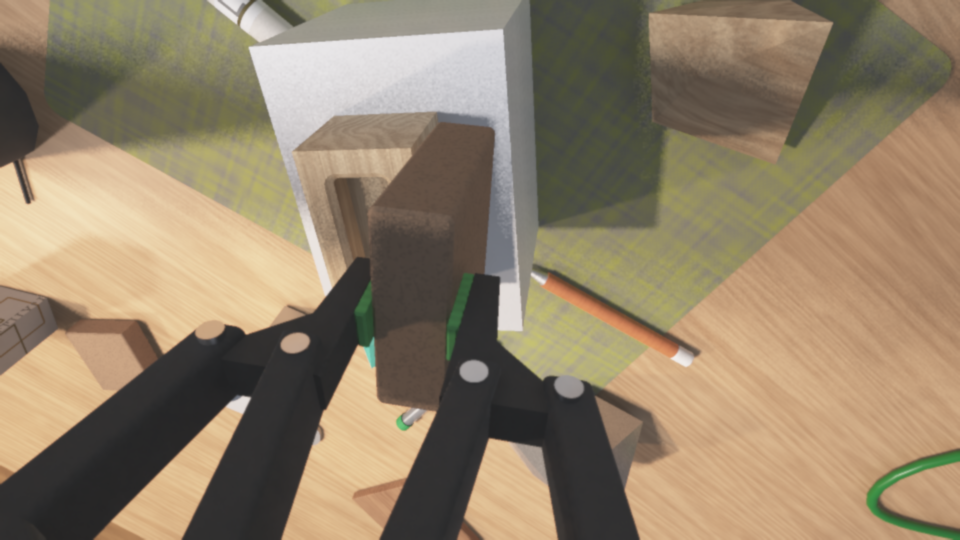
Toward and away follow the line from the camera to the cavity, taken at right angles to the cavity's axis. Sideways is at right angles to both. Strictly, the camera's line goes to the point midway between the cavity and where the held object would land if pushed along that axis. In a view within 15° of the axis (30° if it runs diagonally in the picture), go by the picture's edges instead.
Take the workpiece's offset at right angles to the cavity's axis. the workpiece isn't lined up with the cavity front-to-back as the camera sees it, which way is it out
forward, toward the camera
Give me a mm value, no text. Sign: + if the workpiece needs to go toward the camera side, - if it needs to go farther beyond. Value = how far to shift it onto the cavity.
-29.3
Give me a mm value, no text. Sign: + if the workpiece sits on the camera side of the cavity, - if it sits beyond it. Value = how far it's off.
29.3
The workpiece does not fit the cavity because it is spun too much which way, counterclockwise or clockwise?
clockwise
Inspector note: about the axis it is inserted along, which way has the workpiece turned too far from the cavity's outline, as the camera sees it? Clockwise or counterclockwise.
clockwise
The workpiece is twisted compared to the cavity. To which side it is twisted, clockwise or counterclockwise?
Clockwise
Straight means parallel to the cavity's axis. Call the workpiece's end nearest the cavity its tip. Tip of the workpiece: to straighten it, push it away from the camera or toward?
Toward
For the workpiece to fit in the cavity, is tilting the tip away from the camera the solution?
No
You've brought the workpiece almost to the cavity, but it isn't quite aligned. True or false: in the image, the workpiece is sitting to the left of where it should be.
False
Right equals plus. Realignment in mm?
-16.5 mm
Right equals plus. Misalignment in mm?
16.5 mm
